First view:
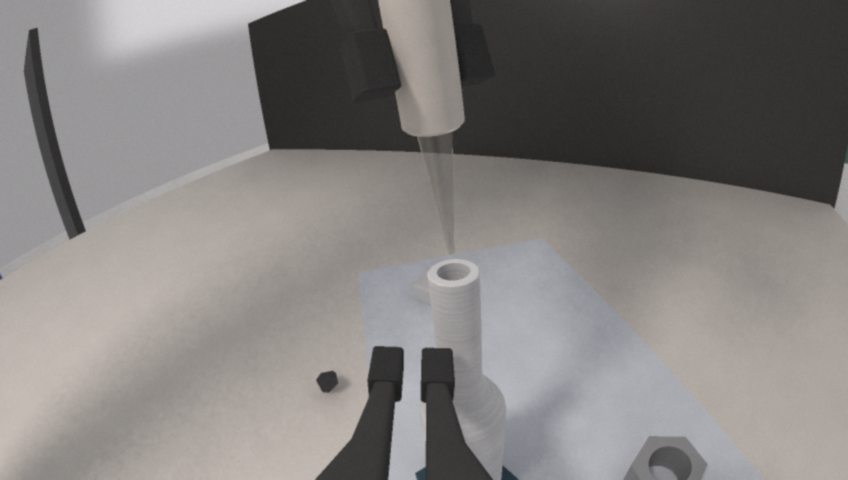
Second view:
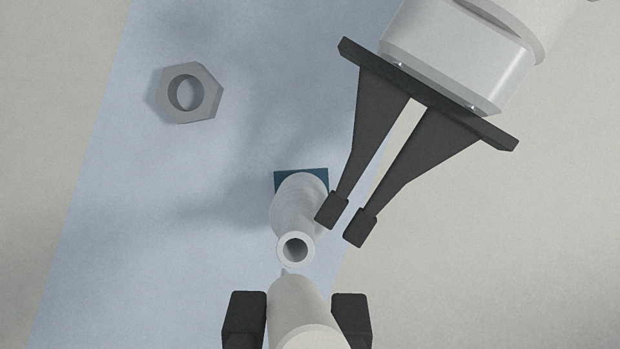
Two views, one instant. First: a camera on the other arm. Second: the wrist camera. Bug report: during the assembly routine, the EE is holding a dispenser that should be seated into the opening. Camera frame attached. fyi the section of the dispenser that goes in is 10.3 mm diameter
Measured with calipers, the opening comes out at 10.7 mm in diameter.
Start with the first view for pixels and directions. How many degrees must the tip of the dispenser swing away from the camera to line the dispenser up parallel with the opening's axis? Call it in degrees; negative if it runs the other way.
-10

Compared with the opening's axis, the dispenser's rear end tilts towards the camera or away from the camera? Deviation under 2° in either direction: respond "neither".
Towards

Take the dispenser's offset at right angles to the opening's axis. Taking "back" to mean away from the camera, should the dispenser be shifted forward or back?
forward

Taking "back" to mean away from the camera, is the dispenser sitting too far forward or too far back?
too far back

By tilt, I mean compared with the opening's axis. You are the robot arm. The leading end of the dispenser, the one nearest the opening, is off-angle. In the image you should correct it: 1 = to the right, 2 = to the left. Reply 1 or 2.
2
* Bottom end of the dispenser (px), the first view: [451, 252]
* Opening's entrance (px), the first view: [453, 271]
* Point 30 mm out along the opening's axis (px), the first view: [446, 181]
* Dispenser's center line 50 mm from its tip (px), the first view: [431, 109]
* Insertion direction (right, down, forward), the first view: [0.10, 0.89, 0.44]
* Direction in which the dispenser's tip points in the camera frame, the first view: [0.15, 0.79, 0.59]
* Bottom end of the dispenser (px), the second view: [283, 270]
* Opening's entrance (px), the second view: [295, 250]
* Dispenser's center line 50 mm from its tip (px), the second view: [293, 304]
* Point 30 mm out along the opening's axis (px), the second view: [292, 275]
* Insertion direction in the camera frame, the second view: [0.00, -0.11, 0.99]
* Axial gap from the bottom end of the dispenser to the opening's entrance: 1.5 mm
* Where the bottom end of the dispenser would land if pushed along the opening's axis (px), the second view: [283, 269]
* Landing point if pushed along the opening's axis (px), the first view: [451, 256]

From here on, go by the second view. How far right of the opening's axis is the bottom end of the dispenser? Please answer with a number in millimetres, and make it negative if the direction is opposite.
-3.6
